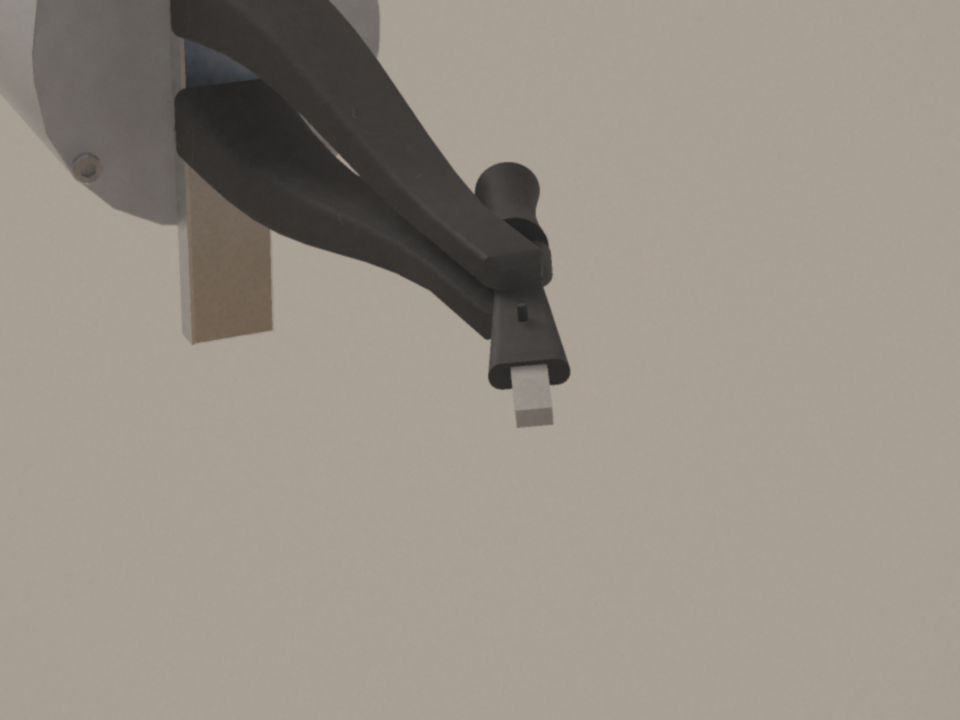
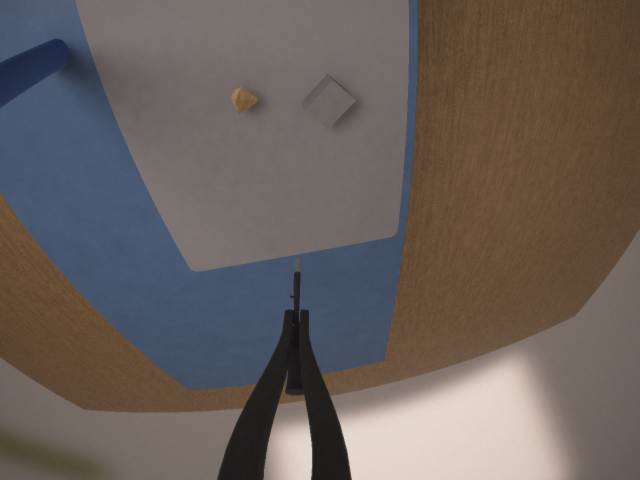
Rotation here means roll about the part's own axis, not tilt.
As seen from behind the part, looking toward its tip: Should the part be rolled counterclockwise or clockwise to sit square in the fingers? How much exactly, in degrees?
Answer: counterclockwise, 5.8 deg
